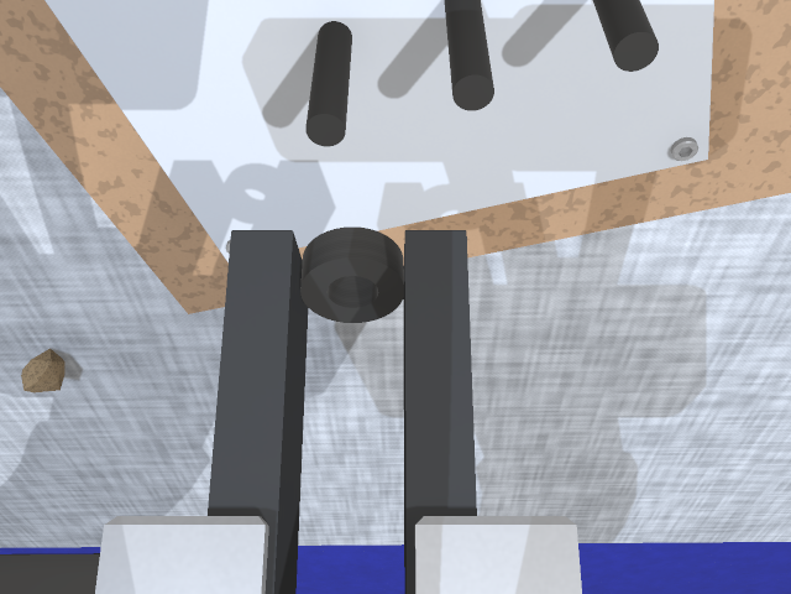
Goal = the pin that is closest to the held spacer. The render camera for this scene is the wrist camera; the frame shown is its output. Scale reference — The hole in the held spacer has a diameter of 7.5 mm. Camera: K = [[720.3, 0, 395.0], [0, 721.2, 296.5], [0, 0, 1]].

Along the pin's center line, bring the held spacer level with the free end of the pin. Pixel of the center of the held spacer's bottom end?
(358, 148)

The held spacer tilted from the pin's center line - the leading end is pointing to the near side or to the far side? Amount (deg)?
2° to the near side

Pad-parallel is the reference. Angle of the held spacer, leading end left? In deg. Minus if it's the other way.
+2

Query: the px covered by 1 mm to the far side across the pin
4.8

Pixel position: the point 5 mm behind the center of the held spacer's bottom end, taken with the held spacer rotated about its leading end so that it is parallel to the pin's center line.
(351, 285)

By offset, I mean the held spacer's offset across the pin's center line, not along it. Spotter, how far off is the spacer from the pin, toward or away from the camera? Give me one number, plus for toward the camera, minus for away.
-3.1 mm

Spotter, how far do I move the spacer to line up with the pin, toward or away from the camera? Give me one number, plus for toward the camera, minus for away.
+3.1 mm

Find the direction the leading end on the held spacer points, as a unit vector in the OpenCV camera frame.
[-0.03, -0.79, 0.62]

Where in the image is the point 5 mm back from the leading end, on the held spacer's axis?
(352, 286)

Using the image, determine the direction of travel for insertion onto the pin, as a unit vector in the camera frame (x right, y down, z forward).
[0.00, -0.76, 0.65]

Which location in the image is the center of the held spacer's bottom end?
(353, 260)

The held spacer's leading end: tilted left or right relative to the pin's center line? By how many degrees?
2° left

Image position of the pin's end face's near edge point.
(326, 113)

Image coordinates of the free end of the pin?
(325, 130)

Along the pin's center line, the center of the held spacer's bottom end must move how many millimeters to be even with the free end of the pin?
26.7 mm
